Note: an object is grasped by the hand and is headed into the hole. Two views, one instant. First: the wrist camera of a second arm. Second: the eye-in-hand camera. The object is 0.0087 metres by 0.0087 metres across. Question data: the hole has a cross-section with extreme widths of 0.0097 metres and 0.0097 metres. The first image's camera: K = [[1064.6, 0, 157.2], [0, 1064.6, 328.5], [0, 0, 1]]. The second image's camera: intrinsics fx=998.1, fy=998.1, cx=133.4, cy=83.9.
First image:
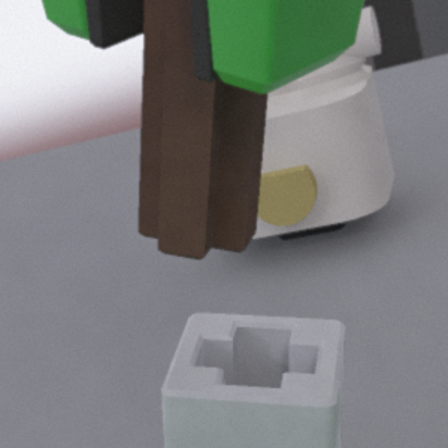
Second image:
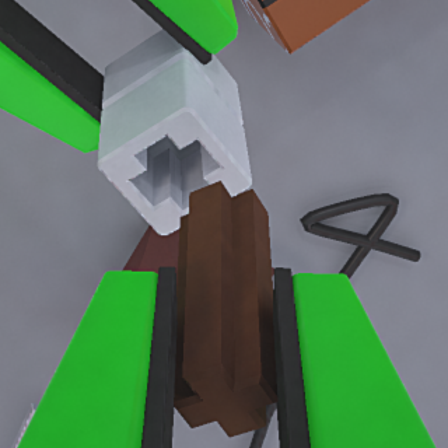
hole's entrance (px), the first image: [257, 352]
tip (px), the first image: [196, 238]
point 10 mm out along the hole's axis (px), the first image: [256, 240]
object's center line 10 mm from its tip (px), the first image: [203, 116]
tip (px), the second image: [223, 212]
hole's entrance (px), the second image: [175, 175]
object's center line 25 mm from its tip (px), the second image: [225, 397]
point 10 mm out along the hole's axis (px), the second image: [177, 227]
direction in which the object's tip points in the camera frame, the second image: [0.07, -0.54, 0.84]
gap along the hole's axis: 9.2 mm
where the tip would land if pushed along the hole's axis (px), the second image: [218, 164]
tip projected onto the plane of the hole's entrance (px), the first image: [200, 339]

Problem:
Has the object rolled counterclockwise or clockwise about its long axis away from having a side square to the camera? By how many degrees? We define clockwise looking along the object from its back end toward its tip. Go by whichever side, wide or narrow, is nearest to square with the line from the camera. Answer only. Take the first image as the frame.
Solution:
clockwise, 16°

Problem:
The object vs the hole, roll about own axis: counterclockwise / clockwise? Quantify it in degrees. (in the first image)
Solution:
clockwise, 7°

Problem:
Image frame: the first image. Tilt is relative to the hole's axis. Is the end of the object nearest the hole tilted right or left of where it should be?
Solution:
left

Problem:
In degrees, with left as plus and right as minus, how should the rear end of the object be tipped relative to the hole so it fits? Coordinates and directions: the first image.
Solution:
+5°

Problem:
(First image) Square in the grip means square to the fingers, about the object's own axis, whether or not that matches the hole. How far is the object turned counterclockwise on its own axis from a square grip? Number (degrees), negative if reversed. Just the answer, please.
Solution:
+27

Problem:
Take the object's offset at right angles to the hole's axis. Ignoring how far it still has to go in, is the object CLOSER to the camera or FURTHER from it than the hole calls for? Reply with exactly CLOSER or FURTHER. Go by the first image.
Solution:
FURTHER

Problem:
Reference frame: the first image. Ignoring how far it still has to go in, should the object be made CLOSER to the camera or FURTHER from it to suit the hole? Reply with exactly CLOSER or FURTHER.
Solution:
CLOSER

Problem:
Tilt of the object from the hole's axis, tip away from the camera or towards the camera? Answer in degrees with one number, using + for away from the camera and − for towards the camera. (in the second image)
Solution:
-3
